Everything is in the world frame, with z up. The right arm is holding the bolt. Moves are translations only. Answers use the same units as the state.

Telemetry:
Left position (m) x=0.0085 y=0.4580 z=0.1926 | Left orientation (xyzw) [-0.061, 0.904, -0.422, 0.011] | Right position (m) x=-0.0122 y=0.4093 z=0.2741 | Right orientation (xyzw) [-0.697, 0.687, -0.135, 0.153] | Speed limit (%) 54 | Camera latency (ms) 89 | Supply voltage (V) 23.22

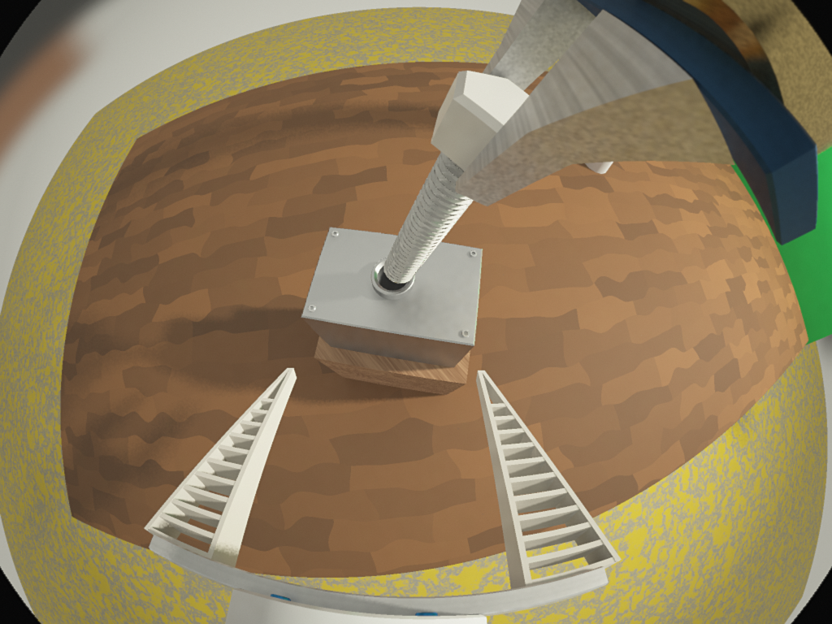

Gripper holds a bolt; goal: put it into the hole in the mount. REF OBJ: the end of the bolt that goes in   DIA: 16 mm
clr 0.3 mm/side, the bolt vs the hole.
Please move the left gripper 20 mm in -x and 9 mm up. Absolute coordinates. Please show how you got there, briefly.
Now at x=0.0085 y=0.4580 z=0.1926
Move by x=-0.0200 y=0.0000 z=0.0090
x: 0.0085 - 0.0200 = -0.0115
y: 0.4580 + 0.0000 = 0.4580
z: 0.1926 + 0.0090 = 0.2016
Answer: x=-0.0115 y=0.4580 z=0.2016
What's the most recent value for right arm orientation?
[-0.697, 0.687, -0.135, 0.153]
